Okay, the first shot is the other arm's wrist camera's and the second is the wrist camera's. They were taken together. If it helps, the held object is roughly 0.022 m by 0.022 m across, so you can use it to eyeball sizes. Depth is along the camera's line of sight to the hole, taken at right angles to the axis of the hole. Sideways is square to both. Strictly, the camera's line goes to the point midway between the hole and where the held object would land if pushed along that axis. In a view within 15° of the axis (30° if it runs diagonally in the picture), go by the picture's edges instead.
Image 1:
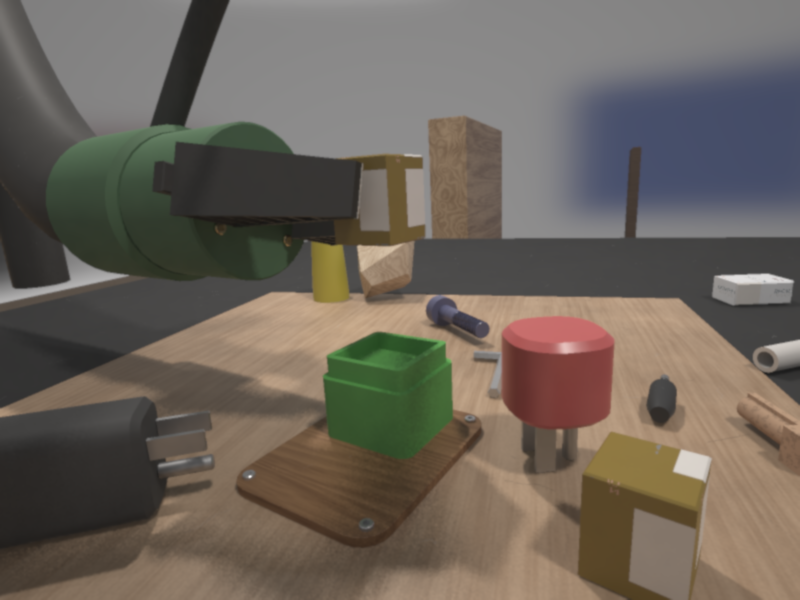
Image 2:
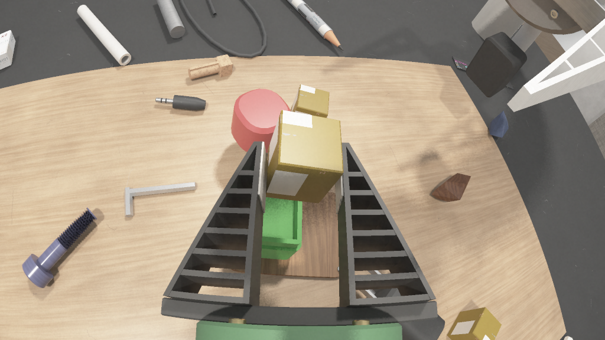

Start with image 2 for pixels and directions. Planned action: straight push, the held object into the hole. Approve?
Yes. It's lined up and straight, so push it straight in.
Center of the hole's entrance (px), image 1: [387, 348]
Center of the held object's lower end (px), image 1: [381, 241]
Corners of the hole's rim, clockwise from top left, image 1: [333, 355], [378, 333], [439, 342], [398, 368]
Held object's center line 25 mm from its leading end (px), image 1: [377, 165]
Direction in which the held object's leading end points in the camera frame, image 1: [0.05, 0.97, 0.24]
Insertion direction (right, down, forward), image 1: [0.05, 0.97, 0.24]
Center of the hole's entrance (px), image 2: [271, 211]
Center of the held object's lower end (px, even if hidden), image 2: [292, 176]
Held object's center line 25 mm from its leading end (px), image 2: [309, 144]
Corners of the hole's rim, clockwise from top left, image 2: [247, 184], [298, 190], [297, 239], [242, 234]
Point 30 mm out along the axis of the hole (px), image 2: [284, 187]
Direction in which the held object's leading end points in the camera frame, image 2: [-0.26, 0.46, 0.85]
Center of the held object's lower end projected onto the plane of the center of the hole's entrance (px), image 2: [274, 209]
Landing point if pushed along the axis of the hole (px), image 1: [388, 350]
